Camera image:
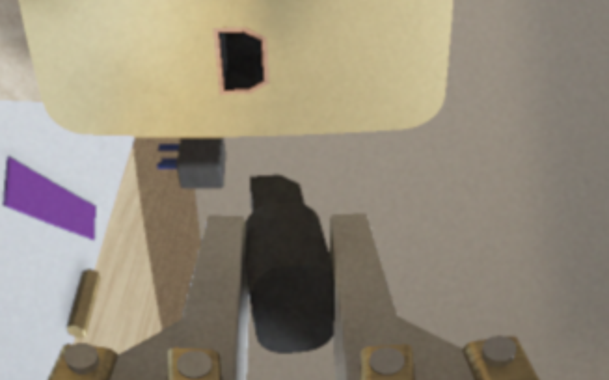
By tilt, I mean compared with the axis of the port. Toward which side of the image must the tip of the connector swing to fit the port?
Right
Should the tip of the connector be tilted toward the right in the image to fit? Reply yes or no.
yes
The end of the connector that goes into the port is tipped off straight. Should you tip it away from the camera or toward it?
toward
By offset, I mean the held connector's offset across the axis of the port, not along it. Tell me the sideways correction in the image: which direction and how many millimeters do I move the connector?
Left, 8 mm
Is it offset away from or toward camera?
Away
